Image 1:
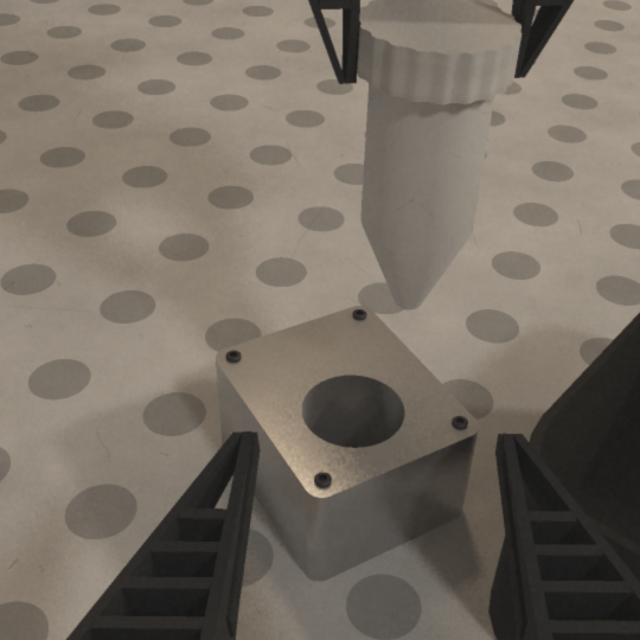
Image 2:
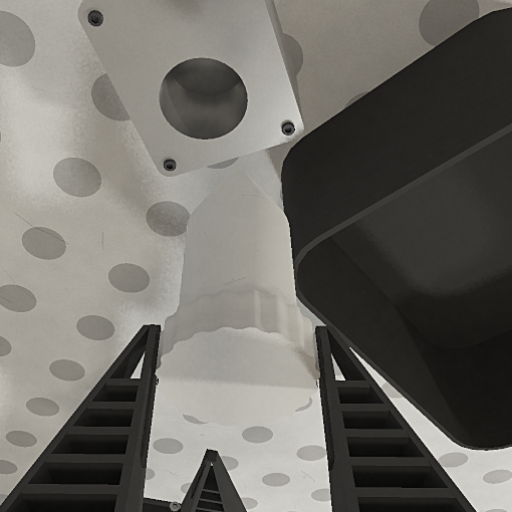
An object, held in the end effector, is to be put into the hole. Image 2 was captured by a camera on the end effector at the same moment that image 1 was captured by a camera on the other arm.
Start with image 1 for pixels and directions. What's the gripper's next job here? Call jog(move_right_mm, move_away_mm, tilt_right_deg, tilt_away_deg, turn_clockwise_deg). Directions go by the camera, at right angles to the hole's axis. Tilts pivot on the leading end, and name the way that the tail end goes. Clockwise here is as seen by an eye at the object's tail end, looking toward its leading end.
jog(-12.8, 0.3, 0, 0, 0)
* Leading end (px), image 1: [408, 301]
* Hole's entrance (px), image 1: [353, 409]
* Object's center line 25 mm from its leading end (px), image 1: [417, 221]
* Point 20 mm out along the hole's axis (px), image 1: [356, 359]
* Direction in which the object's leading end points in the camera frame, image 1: [-0.06, 0.75, 0.65]
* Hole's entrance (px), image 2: [203, 100]
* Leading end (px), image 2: [238, 179]
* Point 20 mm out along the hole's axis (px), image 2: [200, 130]
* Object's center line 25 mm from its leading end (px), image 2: [238, 232]
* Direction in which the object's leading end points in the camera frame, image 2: [0.01, -0.69, 0.73]
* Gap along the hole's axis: 42.1 mm
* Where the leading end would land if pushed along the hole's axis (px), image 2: [238, 110]
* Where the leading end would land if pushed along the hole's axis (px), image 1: [395, 414]
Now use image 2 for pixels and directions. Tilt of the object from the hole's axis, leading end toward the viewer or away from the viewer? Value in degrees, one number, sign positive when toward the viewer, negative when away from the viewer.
0.0
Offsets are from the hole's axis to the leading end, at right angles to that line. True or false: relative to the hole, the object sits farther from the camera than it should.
True
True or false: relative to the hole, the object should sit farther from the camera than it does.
False
